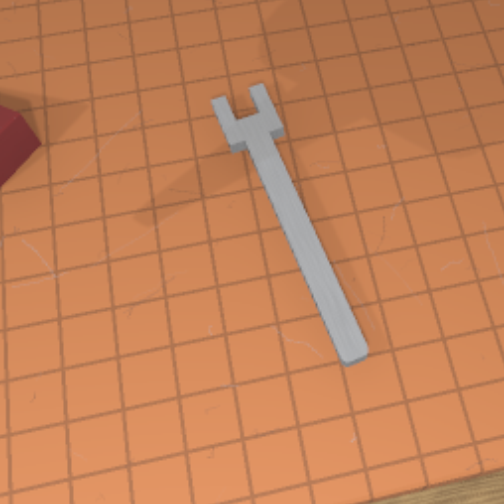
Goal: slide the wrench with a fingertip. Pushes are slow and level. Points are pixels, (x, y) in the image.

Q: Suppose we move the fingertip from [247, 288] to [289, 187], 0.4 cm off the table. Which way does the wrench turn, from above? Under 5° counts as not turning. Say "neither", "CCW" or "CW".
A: neither
